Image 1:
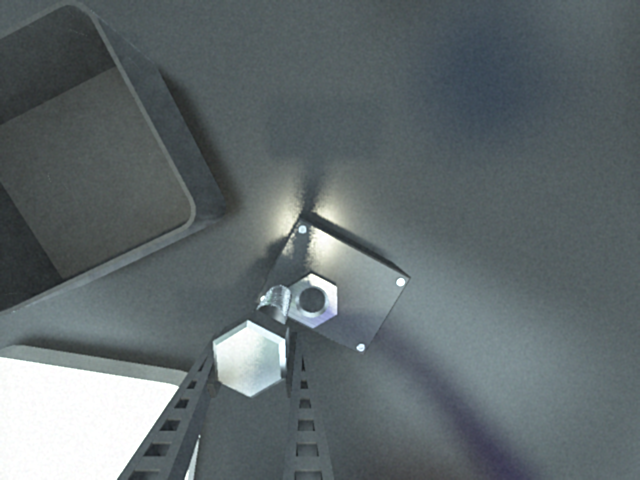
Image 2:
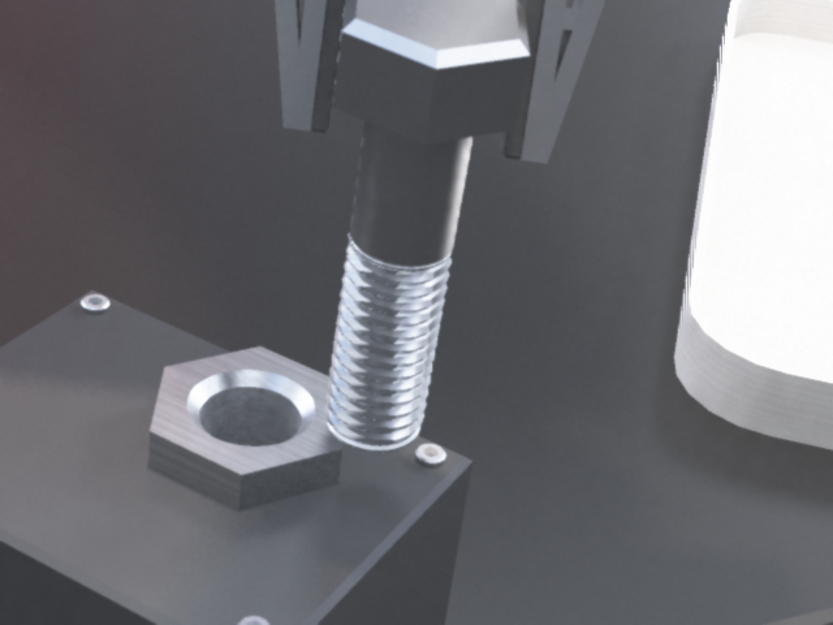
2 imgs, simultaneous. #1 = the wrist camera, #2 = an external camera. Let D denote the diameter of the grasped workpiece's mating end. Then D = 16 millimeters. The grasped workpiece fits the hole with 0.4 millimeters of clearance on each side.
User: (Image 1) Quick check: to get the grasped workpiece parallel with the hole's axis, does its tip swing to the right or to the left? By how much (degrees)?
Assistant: 1.7° left
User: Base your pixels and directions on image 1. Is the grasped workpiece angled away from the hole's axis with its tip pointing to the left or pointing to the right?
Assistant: right
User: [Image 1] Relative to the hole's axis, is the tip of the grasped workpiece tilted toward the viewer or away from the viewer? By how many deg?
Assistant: 2.8° away
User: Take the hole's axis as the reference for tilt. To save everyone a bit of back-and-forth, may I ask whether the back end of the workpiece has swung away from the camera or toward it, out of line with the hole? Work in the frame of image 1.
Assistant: Toward
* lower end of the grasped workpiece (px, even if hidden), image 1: [279, 297]
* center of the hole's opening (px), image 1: [312, 301]
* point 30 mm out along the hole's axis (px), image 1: [311, 323]
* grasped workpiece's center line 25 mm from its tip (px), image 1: [272, 312]
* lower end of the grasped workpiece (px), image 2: [372, 422]
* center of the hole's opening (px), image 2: [251, 406]
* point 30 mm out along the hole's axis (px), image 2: [263, 249]
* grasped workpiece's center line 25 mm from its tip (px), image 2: [392, 297]
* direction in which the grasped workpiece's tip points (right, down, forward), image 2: [-0.14, 0.80, 0.58]
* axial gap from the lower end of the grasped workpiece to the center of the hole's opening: 2 mm
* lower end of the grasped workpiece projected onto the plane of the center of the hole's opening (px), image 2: [371, 433]
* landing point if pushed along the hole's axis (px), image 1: [279, 296]
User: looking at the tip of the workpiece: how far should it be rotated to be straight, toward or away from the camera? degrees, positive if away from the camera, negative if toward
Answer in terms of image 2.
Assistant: -3.0°
